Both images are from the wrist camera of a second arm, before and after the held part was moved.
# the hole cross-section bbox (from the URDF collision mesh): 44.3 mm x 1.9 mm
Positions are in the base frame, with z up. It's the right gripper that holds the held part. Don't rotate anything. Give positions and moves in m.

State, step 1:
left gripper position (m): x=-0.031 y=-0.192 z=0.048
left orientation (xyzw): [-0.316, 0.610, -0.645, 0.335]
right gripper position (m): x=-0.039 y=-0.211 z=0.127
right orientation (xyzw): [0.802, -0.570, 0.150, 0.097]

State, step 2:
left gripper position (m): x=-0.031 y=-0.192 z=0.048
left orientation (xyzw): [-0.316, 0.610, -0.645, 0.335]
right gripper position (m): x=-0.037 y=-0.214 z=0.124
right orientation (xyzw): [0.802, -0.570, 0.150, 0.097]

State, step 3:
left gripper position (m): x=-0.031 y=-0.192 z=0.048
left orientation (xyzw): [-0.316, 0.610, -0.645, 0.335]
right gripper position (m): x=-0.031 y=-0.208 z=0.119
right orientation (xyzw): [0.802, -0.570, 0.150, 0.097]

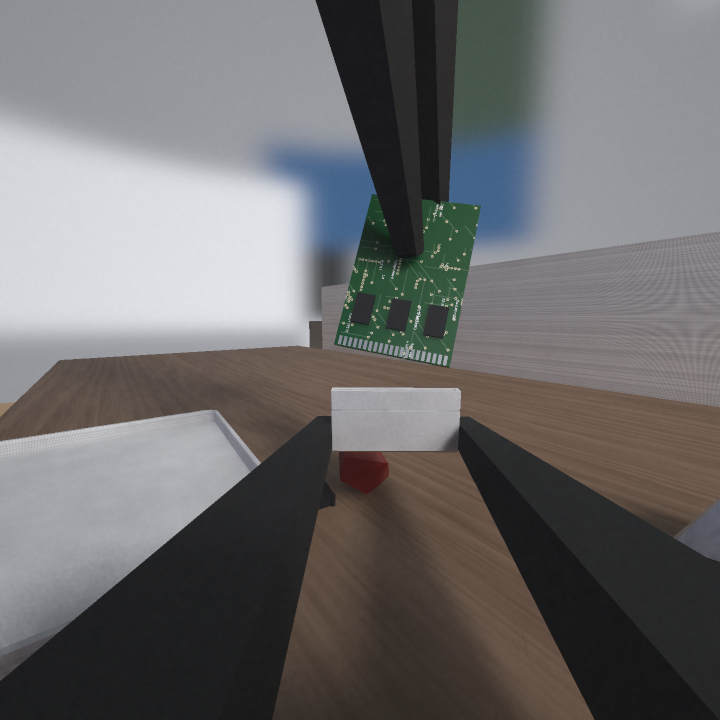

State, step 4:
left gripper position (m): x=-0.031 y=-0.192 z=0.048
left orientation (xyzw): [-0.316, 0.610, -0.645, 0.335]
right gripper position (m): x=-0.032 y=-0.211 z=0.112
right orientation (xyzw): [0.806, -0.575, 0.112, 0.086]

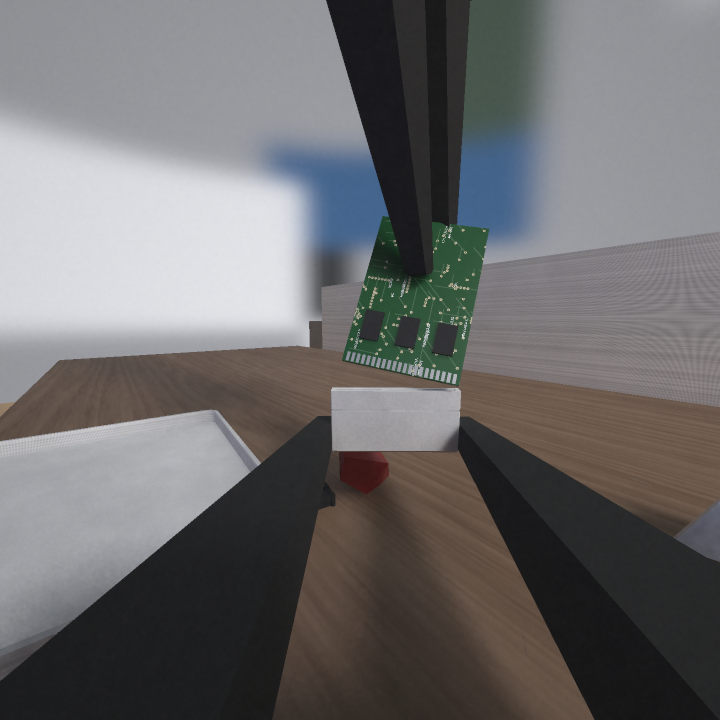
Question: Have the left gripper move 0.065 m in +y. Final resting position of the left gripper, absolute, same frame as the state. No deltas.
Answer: x=-0.031 y=-0.127 z=0.048
